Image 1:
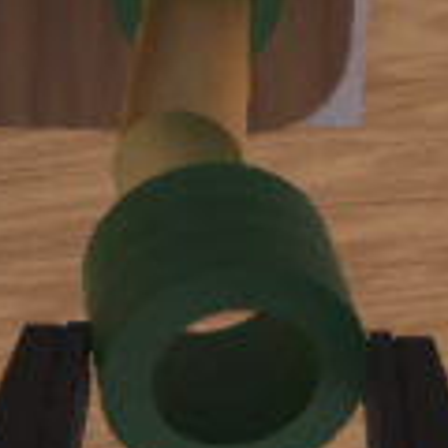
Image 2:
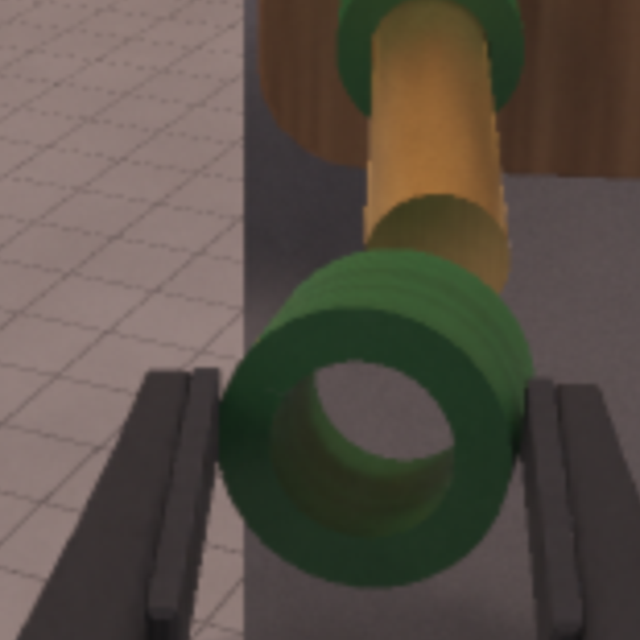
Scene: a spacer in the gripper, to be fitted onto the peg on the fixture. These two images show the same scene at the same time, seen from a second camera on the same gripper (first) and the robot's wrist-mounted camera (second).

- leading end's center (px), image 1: (206, 267)
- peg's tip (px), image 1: (178, 172)
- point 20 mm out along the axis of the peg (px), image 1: (167, 286)
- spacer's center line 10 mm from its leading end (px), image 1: (228, 353)
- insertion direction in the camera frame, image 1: [0.04, -0.51, 0.86]
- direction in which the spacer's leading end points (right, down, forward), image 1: [-0.14, -0.63, 0.77]
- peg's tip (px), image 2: (437, 260)
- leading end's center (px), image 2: (399, 379)
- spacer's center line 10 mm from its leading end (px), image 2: (370, 434)
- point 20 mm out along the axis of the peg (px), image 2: (441, 392)
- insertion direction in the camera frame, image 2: [0.04, -0.51, 0.86]
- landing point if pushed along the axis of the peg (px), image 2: (400, 264)
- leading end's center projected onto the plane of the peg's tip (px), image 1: (212, 169)

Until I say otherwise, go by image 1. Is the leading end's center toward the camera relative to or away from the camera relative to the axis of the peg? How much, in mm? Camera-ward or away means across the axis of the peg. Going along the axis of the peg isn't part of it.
0.5 mm toward

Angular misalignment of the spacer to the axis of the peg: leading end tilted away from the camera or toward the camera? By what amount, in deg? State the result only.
8° toward

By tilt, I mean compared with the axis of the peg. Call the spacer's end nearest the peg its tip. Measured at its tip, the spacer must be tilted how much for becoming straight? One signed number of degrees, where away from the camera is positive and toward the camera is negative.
+8°

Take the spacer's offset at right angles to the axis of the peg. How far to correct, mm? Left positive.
2.6 mm

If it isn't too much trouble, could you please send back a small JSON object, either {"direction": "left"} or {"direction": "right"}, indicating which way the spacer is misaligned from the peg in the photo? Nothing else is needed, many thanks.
{"direction": "right"}

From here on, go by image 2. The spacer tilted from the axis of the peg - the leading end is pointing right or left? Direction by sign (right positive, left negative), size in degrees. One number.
10

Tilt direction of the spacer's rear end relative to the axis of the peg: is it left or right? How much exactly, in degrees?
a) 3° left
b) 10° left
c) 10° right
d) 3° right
b

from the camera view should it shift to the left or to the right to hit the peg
to the right

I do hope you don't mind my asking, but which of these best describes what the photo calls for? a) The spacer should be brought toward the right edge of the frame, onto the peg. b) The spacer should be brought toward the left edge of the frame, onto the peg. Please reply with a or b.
a
